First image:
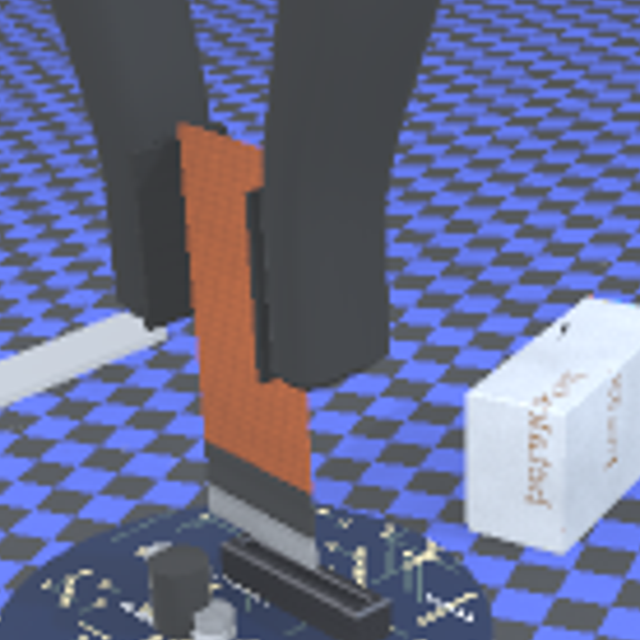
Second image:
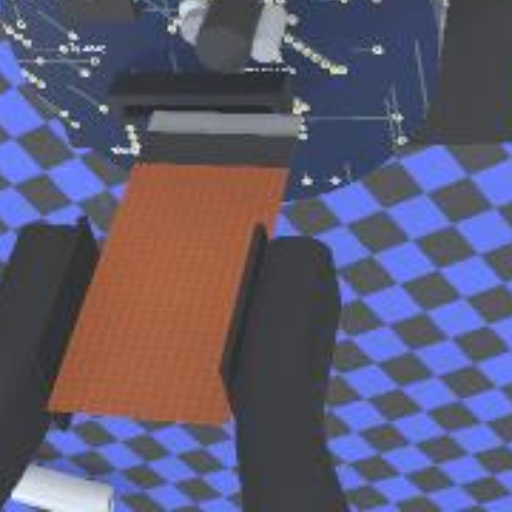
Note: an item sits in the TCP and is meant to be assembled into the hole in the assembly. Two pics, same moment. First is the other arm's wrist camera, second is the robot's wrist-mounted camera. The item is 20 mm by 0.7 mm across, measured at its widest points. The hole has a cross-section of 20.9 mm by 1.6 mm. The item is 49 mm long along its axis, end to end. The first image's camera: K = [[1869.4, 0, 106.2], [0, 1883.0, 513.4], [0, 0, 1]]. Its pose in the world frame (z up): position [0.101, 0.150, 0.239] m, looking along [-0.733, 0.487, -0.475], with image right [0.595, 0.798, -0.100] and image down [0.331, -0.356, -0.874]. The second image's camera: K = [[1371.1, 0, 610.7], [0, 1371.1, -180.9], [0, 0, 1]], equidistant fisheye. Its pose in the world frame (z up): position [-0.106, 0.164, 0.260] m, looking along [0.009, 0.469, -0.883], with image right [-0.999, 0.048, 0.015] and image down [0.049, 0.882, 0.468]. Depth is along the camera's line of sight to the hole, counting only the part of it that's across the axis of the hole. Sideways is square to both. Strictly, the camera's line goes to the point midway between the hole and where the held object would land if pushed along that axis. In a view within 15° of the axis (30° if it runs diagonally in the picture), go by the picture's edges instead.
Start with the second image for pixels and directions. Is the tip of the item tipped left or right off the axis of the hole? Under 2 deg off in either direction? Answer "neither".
neither
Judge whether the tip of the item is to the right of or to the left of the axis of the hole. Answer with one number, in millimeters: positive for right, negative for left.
4
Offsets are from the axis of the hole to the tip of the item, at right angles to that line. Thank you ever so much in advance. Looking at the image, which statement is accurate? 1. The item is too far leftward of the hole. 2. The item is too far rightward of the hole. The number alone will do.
2
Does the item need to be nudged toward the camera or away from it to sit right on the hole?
Away from it
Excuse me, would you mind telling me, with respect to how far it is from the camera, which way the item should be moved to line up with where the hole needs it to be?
Farther from the camera
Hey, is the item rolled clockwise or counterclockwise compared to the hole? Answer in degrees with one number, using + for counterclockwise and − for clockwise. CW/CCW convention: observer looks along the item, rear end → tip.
-2.3
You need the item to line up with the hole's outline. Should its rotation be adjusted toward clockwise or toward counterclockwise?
It should be adjusted toward counterclockwise.
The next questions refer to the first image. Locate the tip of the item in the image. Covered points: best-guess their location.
(261, 538)
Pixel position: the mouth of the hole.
(302, 569)
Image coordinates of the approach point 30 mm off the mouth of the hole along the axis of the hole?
(289, 338)
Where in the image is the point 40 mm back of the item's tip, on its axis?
(240, 223)
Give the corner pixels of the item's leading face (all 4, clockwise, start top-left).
(210, 511), (214, 509), (316, 567), (311, 569)
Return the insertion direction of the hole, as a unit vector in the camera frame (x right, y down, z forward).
[0.10, 0.87, 0.48]
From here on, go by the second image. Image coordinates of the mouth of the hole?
(196, 111)
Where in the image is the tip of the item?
(227, 115)
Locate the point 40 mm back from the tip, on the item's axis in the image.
(155, 349)
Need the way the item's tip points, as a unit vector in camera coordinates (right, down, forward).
[-0.02, -0.47, 0.88]
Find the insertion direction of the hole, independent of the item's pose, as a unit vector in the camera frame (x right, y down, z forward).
[-0.02, -0.47, 0.88]
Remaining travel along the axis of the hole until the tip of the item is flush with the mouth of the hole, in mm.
3 mm
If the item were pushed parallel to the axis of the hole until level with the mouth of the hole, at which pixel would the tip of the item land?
(231, 101)
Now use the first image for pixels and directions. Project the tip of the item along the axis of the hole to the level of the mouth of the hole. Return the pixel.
(263, 558)
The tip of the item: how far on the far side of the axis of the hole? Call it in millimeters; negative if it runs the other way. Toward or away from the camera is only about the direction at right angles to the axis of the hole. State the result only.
3
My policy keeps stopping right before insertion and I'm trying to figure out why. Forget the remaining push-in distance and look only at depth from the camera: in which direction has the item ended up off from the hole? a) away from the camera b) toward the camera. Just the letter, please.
a
